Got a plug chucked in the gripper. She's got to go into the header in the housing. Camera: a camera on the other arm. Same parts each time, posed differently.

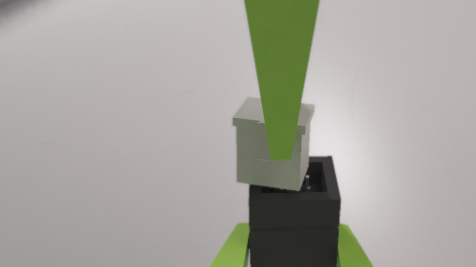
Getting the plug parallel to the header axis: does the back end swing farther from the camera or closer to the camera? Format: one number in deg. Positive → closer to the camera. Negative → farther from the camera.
4.6
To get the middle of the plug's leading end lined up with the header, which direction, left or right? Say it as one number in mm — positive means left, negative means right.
-4
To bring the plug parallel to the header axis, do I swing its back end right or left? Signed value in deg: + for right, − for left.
-0.9
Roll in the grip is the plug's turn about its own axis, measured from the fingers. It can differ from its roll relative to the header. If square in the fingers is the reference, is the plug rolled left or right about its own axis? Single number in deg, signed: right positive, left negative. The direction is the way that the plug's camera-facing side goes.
-14.9
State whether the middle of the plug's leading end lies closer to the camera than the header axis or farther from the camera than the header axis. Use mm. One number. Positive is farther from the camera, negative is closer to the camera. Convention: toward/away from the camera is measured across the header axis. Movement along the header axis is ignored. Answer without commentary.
-1
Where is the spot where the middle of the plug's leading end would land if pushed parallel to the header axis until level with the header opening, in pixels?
x=273, y=178

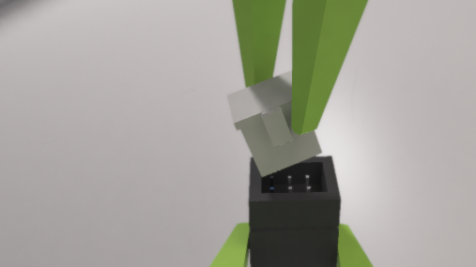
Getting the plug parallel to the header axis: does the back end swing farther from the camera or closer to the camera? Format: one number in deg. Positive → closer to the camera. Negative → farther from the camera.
-7.1
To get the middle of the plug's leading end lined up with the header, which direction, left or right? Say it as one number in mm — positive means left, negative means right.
-1
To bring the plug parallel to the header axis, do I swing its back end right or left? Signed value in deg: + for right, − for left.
17.7
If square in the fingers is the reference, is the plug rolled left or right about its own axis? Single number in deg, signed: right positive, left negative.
-23.8
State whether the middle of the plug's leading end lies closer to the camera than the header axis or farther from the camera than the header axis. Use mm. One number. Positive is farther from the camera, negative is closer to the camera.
1
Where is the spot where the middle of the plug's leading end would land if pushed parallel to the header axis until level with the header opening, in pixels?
x=286, y=175

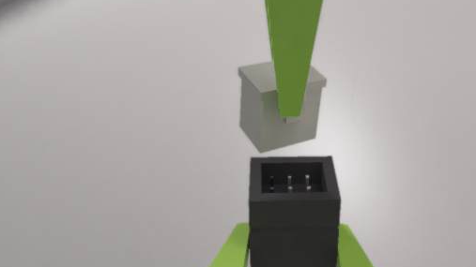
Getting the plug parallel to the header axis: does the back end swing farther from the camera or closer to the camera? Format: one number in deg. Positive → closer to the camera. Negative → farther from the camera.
-4.1
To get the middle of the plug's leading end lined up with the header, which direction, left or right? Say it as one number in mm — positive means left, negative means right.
-4
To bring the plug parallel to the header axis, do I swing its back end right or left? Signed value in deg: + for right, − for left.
-3.8
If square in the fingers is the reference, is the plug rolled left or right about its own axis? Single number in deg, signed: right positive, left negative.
23.5
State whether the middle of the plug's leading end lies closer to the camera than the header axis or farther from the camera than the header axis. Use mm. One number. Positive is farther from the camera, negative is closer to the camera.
4
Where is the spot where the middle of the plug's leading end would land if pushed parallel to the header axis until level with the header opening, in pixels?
x=277, y=165

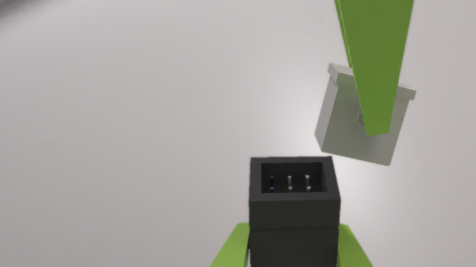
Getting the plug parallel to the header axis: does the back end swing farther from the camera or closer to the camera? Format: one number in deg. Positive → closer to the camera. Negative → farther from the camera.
16.4
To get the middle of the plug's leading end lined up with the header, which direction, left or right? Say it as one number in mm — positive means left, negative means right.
12
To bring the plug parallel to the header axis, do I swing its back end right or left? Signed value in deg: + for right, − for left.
-12.1
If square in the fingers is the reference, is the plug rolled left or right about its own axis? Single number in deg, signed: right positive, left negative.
-4.9
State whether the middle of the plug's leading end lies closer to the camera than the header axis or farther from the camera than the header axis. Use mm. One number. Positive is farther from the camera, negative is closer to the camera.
-8
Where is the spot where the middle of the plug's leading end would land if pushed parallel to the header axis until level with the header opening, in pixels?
x=346, y=201

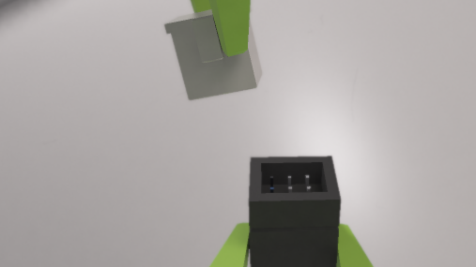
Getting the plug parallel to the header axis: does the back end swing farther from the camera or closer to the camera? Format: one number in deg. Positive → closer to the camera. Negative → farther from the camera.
12.5
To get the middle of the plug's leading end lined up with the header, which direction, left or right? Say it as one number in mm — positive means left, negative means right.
-14
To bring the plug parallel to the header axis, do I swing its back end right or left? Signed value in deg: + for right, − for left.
12.0
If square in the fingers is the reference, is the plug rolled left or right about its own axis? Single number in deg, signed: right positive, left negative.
-25.5
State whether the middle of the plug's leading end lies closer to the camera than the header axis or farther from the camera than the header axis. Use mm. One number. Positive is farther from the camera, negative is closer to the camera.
0
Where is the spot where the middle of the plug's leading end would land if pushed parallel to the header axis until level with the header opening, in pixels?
x=231, y=178

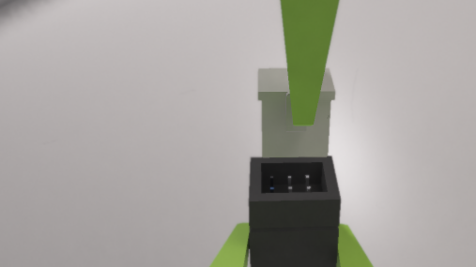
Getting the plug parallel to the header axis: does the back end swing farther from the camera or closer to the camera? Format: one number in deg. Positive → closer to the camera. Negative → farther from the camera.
0.0
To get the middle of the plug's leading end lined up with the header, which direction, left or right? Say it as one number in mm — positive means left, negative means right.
0
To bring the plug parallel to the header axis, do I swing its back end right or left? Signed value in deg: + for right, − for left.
0.0
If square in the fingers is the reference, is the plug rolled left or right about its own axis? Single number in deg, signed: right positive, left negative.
0.0
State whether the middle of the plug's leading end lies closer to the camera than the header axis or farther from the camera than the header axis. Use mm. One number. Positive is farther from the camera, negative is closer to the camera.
0
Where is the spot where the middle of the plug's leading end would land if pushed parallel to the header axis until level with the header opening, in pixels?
x=293, y=177

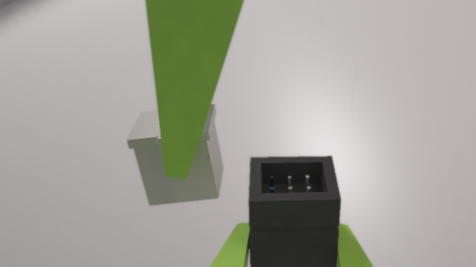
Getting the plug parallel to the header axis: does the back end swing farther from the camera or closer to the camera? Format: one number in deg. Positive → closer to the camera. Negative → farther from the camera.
2.0
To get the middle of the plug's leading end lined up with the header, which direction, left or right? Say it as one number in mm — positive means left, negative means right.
-23
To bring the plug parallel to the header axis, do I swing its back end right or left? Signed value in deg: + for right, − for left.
7.2
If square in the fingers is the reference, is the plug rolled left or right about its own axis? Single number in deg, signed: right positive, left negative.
1.7
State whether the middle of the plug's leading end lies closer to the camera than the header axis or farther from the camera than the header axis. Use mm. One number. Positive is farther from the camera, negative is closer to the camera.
-6
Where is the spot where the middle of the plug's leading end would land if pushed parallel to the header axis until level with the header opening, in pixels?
x=189, y=200
